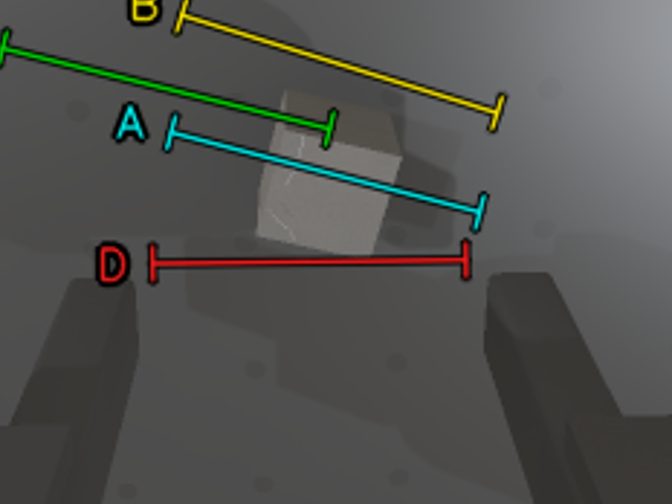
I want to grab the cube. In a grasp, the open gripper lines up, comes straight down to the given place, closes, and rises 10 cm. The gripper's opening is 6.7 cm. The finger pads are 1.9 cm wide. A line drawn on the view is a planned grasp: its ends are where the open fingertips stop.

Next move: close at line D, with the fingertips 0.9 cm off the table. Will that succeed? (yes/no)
no
